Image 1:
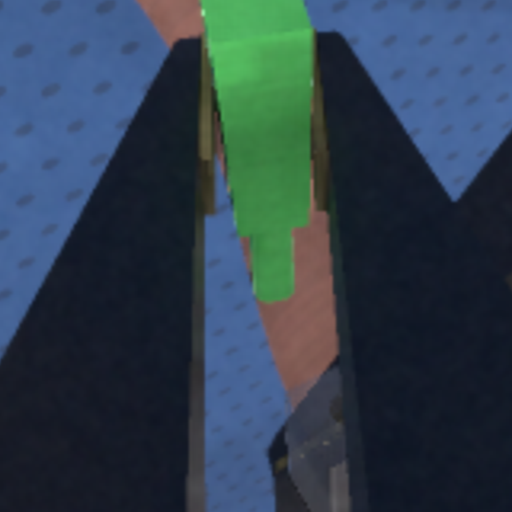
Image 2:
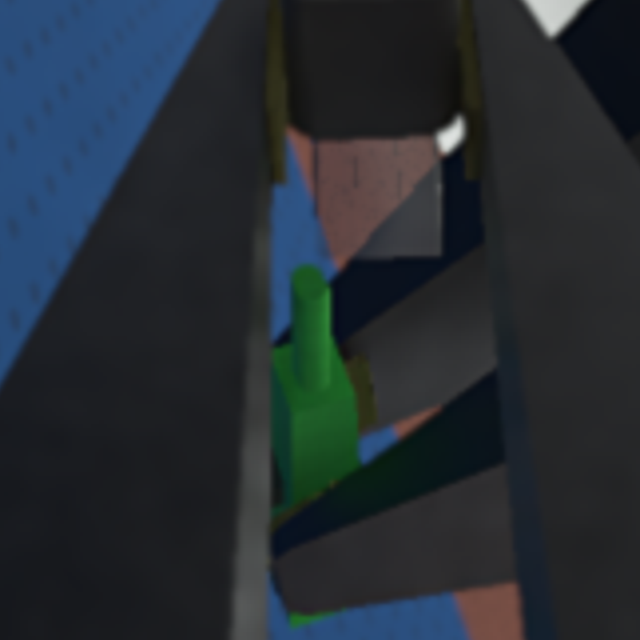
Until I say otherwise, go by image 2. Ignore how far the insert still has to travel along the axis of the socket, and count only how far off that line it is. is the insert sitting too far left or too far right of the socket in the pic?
too far left

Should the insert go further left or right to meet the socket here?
right

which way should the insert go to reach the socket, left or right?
right

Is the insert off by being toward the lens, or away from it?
Away from the lens, 4.7 mm.

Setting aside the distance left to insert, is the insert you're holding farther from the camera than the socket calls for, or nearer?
Farther

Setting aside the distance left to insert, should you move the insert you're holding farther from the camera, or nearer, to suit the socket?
Nearer
